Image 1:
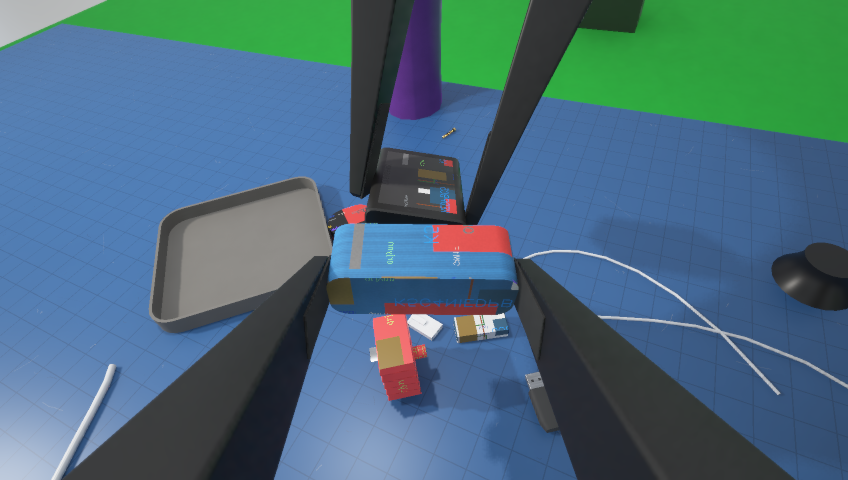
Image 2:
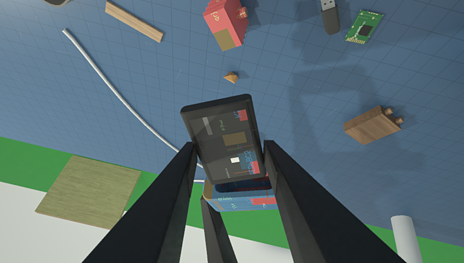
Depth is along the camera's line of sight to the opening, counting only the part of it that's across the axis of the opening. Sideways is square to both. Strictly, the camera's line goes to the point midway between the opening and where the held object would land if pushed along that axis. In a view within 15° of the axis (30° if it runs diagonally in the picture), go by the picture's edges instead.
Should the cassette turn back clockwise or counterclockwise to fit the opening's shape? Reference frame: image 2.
clockwise
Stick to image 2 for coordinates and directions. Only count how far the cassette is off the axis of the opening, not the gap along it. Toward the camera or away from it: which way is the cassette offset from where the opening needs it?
Away
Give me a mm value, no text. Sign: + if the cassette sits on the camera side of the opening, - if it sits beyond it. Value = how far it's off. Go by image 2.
-1.1
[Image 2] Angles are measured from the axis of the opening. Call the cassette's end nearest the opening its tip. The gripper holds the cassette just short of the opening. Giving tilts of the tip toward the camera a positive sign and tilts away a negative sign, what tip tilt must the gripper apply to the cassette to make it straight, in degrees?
-12.8°
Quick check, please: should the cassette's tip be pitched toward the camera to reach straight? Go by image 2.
No
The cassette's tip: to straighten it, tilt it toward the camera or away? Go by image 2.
Away, by 12.8°.
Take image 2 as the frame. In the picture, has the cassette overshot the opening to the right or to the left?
It has overshot to the left.
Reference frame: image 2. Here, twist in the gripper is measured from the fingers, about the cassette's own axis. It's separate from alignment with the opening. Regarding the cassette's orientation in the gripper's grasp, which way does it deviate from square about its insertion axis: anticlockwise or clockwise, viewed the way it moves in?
Clockwise
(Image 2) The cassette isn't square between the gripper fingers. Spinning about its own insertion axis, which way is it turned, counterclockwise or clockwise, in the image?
clockwise
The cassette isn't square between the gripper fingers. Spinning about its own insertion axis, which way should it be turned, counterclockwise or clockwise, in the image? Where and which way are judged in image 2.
counterclockwise
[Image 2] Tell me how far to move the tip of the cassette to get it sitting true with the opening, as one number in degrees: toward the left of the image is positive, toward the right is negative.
-8.8°
